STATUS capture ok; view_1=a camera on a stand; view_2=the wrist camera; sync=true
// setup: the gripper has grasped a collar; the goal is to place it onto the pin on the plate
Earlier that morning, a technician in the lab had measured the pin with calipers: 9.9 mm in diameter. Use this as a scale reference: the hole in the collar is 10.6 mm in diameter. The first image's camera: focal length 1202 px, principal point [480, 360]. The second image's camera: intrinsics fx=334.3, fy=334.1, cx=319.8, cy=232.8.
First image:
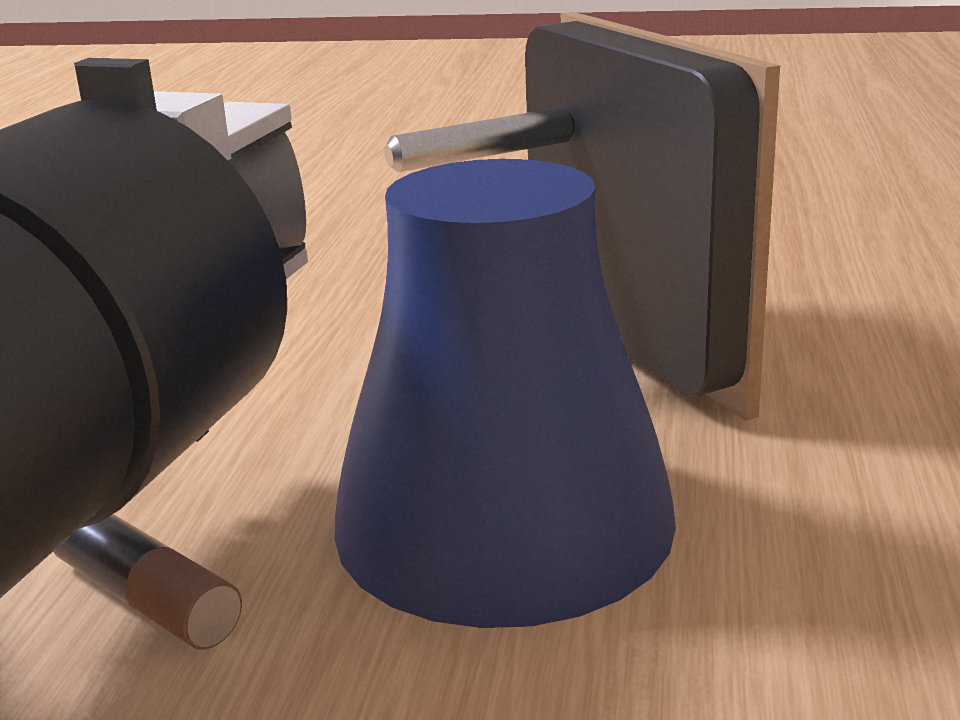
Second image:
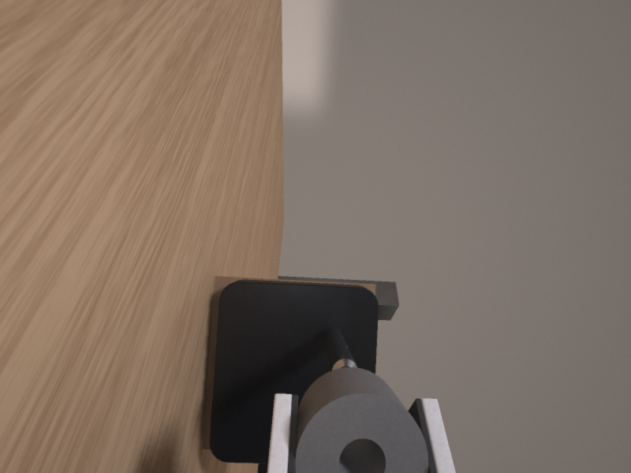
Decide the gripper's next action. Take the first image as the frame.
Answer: Tilt the collar's tail end 3 degrees toward the viewer, pivoting on its leading end. Move the collar 3.3 mm toward the top of the picture and 2.0 mm away from the viewer. Then slide it straight on.
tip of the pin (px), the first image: [388, 155]
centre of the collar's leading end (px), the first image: [289, 186]
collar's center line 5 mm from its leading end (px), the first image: [270, 189]
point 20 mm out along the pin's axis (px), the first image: [317, 167]
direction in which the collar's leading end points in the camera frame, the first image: [0.92, -0.21, 0.33]
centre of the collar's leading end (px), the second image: [349, 421]
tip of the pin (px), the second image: [345, 373]
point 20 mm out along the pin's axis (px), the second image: [354, 397]
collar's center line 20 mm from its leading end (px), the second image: [361, 461]
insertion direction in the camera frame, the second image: [-0.06, 0.05, 1.00]
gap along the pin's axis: 28.8 mm
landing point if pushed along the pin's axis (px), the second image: [338, 381]
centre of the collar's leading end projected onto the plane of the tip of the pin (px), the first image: [393, 167]
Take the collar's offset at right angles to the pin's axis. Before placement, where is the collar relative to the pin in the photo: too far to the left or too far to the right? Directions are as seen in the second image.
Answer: It's too far to the left.
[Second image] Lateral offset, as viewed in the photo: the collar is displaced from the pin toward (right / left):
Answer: Left
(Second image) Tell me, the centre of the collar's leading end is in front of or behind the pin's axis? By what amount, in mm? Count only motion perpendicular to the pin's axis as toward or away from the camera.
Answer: behind, 1.8 mm
